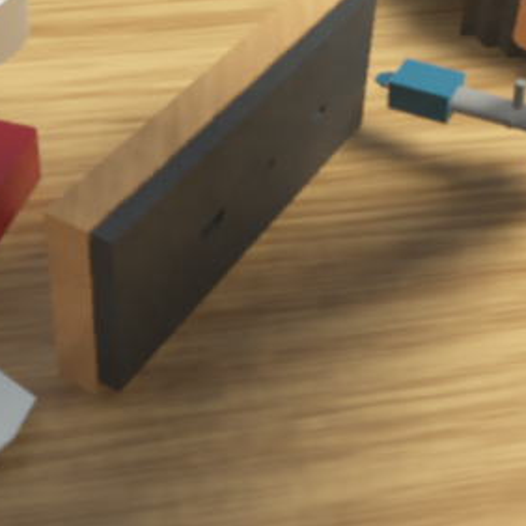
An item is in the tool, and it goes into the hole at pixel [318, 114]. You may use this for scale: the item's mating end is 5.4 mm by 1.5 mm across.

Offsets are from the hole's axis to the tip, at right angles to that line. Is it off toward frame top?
Yes
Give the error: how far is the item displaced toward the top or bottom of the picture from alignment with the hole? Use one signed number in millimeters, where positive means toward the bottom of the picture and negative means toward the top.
-11.6 mm
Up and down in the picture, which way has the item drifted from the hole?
Up
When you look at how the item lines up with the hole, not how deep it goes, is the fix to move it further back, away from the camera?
No
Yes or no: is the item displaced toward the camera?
No
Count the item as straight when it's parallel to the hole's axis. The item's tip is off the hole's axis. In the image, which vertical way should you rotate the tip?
Up
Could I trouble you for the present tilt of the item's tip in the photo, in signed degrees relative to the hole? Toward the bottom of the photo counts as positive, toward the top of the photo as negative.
+5°
